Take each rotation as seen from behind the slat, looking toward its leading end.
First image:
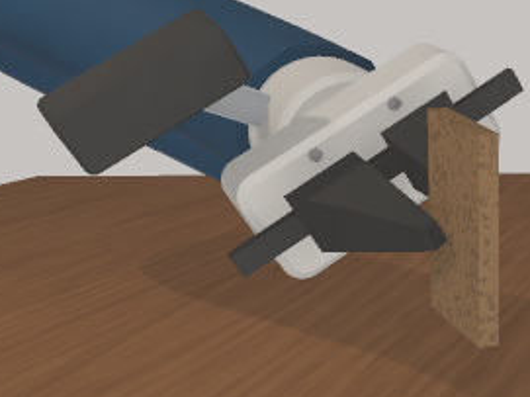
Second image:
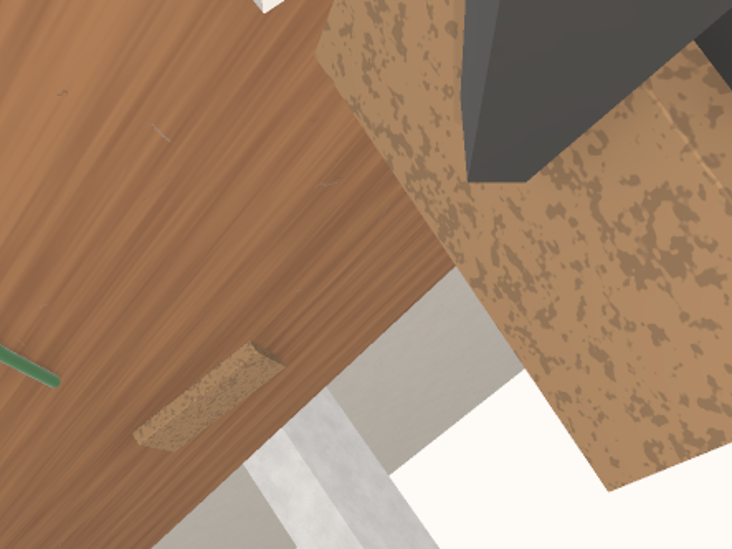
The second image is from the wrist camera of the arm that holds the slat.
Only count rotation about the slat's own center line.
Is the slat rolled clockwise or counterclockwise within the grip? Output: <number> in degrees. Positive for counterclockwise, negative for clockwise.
+29
